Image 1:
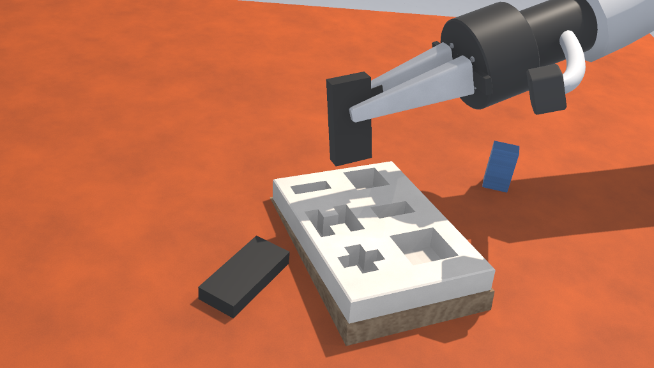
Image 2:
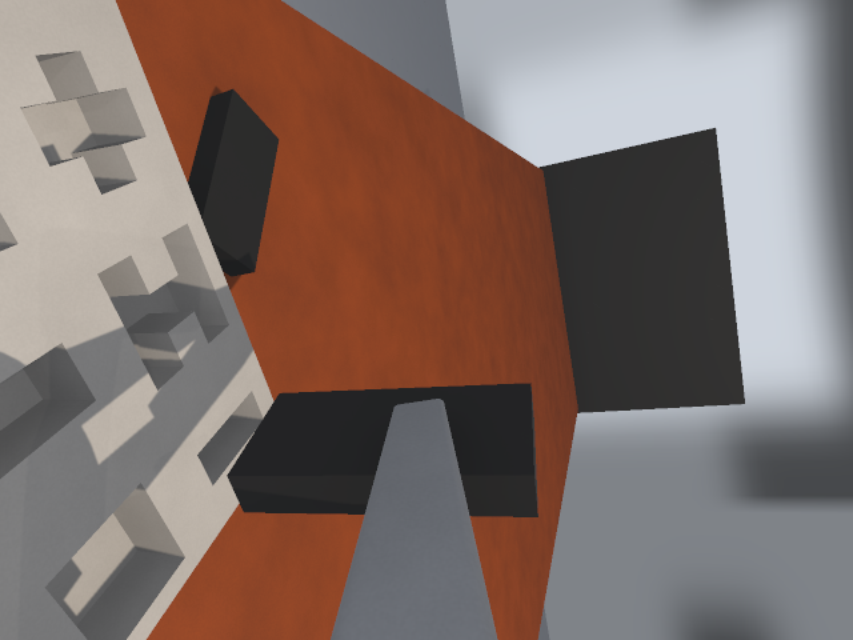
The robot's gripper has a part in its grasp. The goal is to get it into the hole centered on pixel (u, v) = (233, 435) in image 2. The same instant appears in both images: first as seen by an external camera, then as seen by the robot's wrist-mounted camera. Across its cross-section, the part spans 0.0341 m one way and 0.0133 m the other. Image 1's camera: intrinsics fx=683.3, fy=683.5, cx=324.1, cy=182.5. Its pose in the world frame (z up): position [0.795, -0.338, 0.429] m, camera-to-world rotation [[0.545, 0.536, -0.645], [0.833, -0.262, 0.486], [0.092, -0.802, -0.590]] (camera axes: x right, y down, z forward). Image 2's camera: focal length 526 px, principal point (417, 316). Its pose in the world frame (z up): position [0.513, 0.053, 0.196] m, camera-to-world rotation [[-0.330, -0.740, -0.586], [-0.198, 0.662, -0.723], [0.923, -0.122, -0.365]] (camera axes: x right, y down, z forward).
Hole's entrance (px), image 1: (310, 187)
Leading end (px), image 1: (350, 158)
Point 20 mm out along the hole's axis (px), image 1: (311, 168)
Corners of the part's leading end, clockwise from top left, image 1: (330, 159), (365, 151), (371, 157), (335, 166)
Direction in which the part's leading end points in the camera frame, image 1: [0.05, 0.85, 0.53]
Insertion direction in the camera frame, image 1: [-0.05, 0.86, 0.51]
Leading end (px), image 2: (262, 448)
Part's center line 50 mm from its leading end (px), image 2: (433, 445)
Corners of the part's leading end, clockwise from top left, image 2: (279, 393), (291, 426), (243, 512), (226, 475)
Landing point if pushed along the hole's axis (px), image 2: (160, 442)
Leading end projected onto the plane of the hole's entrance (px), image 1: (347, 194)
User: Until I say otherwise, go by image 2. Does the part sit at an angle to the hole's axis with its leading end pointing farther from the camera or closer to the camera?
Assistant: Closer
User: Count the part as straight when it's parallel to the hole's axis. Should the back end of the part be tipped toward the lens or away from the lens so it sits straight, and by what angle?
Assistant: Toward the lens, 4.9°
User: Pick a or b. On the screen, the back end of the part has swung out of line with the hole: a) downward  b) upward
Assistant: b
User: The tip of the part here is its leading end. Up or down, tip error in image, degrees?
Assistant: Down 3.3°
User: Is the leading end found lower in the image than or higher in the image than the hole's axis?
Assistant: Lower
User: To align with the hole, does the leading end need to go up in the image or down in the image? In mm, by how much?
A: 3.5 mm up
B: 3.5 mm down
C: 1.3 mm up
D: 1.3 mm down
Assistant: A
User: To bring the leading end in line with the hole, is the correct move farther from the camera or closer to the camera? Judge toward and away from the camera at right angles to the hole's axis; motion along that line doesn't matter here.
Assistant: Farther
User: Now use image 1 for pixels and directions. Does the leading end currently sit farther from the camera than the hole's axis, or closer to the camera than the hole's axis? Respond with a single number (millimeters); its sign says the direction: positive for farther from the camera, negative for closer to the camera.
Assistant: -8.5
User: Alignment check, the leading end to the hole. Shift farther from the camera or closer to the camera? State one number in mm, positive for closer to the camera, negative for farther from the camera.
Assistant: -8.5
